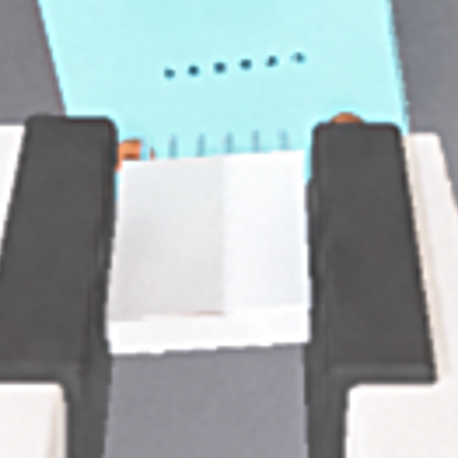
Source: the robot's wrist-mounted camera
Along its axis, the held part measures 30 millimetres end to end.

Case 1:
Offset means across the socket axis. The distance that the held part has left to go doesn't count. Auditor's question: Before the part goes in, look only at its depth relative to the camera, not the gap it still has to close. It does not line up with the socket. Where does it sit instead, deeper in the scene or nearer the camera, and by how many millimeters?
Deeper in the scene, 4 mm
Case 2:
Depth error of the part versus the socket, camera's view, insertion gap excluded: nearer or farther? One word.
farther
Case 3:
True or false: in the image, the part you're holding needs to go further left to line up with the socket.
False
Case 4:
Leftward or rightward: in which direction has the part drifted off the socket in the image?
Leftward
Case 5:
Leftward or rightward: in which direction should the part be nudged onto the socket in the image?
Rightward
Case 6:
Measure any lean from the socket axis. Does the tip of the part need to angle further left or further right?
Further right
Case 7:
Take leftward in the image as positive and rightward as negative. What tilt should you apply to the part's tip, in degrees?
-4°
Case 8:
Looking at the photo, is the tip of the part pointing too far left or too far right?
It's pointing too far left.
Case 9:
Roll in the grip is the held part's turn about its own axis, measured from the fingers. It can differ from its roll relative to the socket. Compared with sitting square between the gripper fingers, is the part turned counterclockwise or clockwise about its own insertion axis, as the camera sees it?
Counterclockwise
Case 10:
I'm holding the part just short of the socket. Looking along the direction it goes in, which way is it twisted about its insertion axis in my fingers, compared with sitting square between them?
Counterclockwise
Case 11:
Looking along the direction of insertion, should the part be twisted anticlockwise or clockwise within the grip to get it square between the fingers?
clockwise
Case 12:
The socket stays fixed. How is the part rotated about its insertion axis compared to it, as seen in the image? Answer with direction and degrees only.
clockwise 6 degrees
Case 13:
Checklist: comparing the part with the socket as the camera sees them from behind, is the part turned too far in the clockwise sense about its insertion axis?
Yes
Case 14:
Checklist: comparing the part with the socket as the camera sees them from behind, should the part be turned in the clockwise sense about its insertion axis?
No
